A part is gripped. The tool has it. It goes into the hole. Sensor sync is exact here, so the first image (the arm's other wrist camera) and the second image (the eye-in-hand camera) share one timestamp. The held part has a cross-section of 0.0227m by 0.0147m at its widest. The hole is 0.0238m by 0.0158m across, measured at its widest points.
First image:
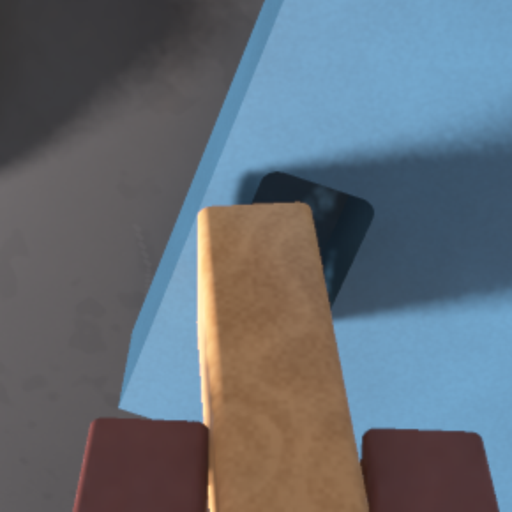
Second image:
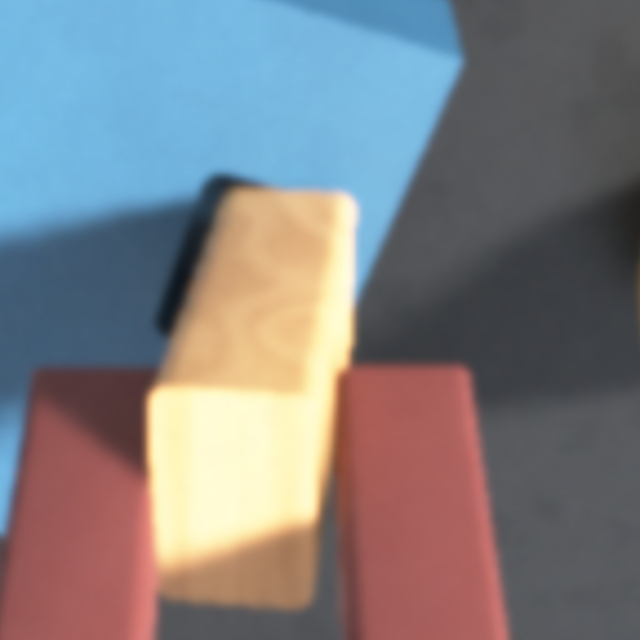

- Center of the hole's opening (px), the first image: (291, 257)
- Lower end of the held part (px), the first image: (252, 269)
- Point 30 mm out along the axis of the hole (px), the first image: (292, 427)
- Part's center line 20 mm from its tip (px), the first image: (269, 398)
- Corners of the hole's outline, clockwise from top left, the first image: (266, 166), (379, 204), (315, 342), (207, 307)
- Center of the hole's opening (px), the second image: (242, 271)
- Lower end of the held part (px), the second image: (286, 282)
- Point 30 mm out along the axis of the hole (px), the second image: (243, 433)
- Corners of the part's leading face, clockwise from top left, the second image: (223, 187), (353, 193), (346, 372), (224, 365)
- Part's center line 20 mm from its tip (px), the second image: (267, 362)
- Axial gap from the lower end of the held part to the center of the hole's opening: 2.7 mm
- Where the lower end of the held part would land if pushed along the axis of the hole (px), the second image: (286, 269)
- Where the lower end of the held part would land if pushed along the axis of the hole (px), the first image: (253, 256)

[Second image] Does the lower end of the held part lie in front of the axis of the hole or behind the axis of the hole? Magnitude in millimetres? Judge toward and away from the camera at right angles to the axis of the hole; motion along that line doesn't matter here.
0.0 mm

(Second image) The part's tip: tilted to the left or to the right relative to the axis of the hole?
Right

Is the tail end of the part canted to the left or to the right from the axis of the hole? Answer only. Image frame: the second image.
Left

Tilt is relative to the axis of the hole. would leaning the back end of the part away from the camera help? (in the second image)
yes

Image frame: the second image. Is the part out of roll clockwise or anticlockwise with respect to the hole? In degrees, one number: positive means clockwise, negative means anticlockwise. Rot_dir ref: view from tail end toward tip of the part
-19

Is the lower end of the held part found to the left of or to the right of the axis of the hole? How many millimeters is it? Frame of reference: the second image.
5.1 mm right

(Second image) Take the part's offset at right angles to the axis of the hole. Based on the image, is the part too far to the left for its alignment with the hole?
No
